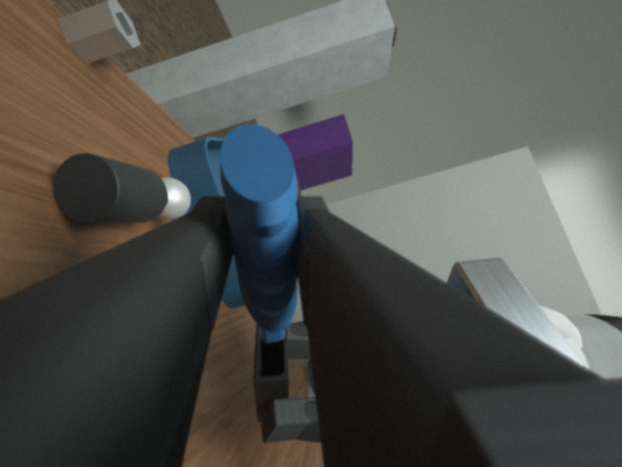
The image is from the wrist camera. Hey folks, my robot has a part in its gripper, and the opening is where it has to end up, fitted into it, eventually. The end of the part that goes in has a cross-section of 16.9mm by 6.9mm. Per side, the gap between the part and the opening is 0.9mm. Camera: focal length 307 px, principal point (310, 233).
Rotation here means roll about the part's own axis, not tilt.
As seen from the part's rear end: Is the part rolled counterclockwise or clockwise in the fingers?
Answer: Counterclockwise
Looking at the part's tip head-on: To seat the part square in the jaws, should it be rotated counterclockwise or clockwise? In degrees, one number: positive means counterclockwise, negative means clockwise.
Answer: 8
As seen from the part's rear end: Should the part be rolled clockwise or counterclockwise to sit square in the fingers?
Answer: Clockwise
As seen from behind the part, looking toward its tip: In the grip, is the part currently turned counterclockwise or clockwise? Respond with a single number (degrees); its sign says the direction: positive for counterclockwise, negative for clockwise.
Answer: 8
